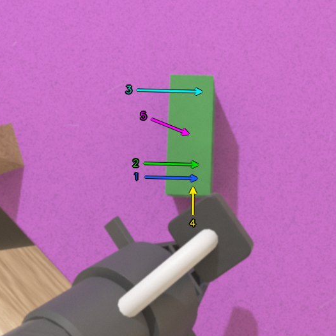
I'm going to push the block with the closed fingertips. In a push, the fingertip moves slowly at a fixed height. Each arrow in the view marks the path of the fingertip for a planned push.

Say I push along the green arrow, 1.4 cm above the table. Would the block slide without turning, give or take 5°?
No
